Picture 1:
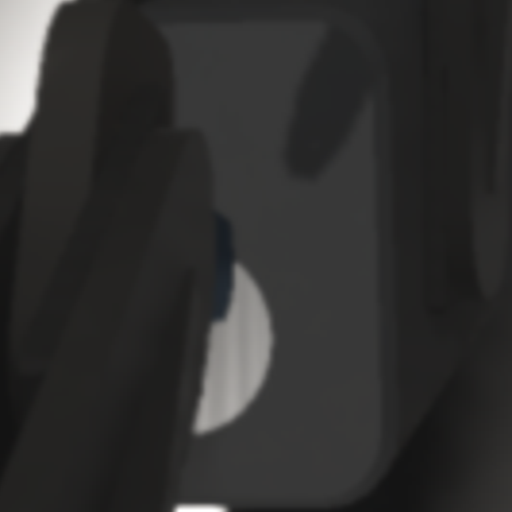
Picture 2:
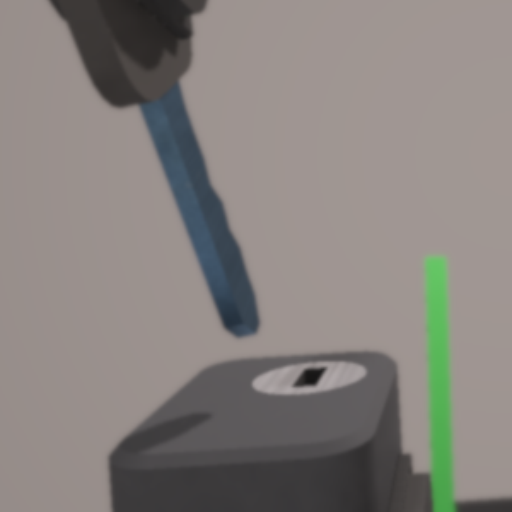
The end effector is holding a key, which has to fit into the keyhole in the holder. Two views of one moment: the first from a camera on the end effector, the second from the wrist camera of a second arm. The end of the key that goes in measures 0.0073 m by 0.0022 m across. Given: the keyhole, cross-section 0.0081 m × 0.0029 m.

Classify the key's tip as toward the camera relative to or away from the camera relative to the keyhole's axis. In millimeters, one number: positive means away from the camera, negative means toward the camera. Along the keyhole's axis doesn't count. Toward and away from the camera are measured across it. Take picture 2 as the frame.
-4.4

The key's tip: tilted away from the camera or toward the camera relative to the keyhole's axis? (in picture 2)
away

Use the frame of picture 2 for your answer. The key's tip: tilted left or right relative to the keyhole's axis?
right

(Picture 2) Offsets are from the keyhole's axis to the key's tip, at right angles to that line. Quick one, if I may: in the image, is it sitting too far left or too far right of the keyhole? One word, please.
left

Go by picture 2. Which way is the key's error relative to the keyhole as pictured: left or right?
Left

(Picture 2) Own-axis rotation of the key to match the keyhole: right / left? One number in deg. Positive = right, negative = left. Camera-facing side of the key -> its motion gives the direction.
0
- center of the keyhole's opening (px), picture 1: (184, 338)
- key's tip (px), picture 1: (219, 282)
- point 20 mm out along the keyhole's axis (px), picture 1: (75, 434)
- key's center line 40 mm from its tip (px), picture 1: (99, 217)
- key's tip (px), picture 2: (249, 331)
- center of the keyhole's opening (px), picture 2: (310, 377)
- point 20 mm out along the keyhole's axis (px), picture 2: (300, 210)
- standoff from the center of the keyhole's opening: 7.3 mm
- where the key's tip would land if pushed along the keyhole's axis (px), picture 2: (253, 395)
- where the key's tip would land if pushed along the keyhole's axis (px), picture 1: (251, 254)

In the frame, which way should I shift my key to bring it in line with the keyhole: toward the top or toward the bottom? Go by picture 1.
bottom

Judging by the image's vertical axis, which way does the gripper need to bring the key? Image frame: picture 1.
Down
